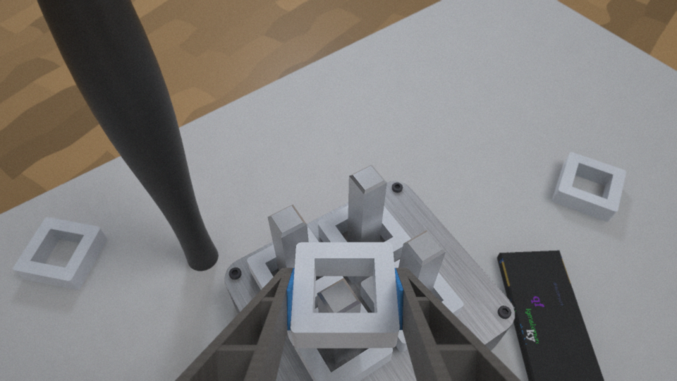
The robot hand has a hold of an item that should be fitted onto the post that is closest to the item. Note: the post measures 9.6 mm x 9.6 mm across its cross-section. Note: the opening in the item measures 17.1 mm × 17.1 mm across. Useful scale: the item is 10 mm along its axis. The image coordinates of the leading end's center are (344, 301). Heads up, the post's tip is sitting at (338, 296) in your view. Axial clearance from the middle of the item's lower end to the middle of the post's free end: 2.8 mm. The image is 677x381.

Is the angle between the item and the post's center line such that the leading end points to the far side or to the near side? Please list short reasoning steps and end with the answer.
If it were straight, the item would be seen about 23° from end-on
It's seen about 29° from end-on
Its top leans 29 - 23 = 6° to the far side, so its leading end points to the near side
Answer: Near side
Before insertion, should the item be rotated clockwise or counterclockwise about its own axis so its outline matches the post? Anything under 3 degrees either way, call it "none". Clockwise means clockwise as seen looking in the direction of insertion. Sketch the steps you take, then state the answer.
Across its leading end, its midline runs from (295, 301) to (393, 301)
Matched to the post, that would run from (302, 325) to (384, 279)
So it's rolled about 32° clockwise
Answer: Counterclockwise
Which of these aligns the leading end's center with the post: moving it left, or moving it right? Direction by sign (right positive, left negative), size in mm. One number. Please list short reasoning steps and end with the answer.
Leading end at (344, 301), post at (338, 296)
Gap along the axis ≈ 2.8 mm
Pushed straight on, it lands at (344, 305)
Its miss has a component of 5.6 px right
Scale that way ≈ 3.38 px/mm
Offset = 5.6 / 3.38 = 1.7 mm
Answer: -1.7
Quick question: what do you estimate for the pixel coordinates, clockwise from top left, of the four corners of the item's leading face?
(298, 260), (389, 260), (396, 348), (292, 348)
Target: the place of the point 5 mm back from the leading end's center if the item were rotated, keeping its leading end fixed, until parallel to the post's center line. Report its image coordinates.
(344, 294)
